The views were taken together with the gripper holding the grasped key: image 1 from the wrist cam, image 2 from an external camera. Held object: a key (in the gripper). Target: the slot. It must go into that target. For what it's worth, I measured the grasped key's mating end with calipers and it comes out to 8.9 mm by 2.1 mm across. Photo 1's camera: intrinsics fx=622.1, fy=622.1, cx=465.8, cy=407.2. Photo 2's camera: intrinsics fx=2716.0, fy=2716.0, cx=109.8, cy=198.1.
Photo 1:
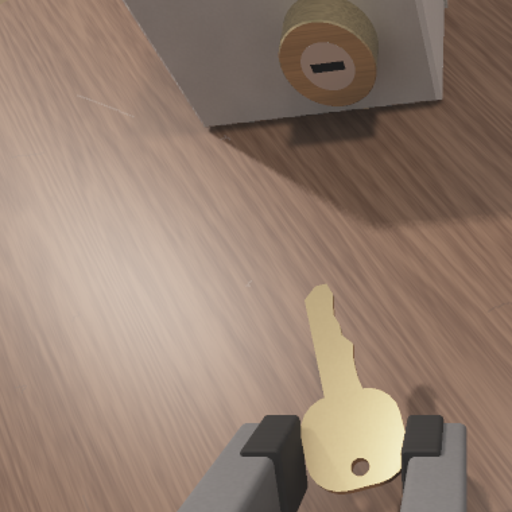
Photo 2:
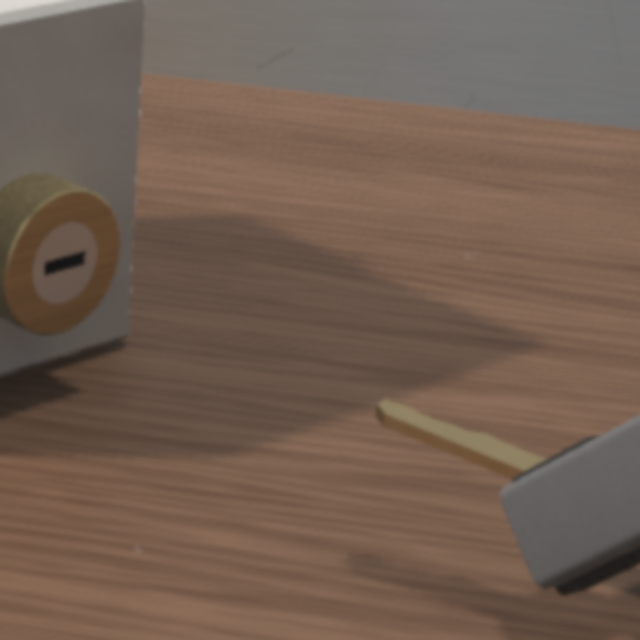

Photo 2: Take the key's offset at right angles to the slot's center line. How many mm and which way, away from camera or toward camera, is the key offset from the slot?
4.9 mm away from the camera.
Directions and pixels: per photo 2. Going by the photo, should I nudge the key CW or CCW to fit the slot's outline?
Nudge it 8° CCW.
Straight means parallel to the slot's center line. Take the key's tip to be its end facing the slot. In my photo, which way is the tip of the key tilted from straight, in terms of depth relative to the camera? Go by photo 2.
Toward the camera
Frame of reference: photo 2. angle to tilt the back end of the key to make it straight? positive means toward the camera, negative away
+15°
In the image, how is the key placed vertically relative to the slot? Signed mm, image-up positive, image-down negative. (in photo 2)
-0.6 mm
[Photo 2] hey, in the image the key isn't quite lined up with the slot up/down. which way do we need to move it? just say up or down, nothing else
up
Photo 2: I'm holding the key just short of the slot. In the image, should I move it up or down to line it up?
up
